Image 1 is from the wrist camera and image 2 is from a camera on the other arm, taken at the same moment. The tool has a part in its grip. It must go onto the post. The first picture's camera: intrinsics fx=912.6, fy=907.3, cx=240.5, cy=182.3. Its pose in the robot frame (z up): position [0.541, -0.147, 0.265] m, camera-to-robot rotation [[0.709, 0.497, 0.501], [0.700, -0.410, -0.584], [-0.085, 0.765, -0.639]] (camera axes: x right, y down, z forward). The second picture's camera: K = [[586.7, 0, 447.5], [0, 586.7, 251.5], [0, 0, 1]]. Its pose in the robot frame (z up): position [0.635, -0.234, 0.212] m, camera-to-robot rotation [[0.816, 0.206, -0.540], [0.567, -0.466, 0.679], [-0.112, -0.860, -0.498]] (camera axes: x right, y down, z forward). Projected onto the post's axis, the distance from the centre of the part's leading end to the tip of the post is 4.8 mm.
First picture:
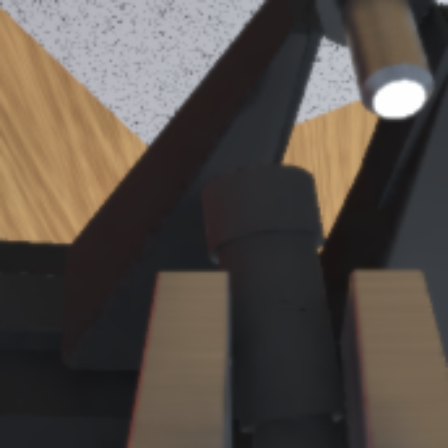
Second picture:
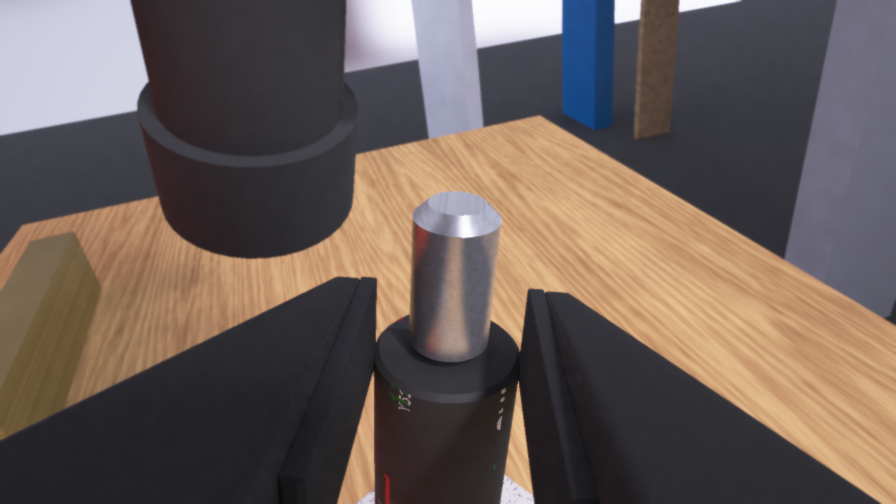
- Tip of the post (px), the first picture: [399, 99]
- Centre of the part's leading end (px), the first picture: [257, 185]
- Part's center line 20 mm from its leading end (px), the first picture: [282, 347]
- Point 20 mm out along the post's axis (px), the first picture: [436, 235]
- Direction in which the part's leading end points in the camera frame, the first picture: [-0.13, -0.92, 0.37]
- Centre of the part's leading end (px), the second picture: [261, 195]
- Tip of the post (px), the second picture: [458, 202]
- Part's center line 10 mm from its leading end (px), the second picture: [250, 76]
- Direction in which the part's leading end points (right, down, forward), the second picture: [-0.16, 0.69, 0.71]
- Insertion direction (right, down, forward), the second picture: [-0.06, 0.88, 0.48]
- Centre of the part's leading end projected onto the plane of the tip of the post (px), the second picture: [266, 250]
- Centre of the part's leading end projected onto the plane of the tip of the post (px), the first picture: [254, 156]

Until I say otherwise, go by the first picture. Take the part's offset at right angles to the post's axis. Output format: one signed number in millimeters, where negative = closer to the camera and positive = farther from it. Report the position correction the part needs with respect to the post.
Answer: -4.9

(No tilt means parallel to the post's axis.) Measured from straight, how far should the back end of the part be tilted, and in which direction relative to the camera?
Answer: 18°, toward the camera

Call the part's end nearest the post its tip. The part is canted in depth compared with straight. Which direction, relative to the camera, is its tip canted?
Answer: Toward the camera
